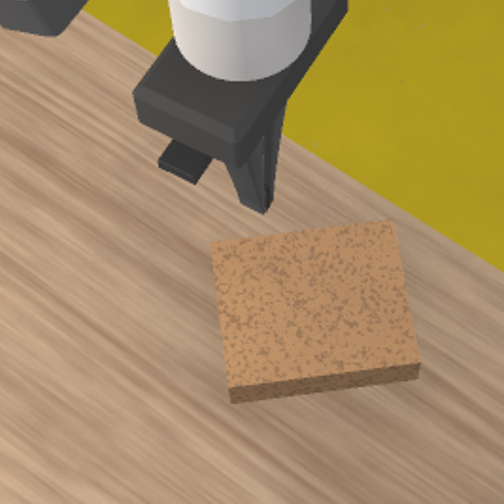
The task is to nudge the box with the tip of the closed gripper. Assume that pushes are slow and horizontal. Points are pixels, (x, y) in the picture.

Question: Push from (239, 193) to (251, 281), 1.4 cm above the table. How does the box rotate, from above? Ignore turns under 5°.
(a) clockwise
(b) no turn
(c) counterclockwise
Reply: c

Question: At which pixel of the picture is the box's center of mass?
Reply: (313, 310)
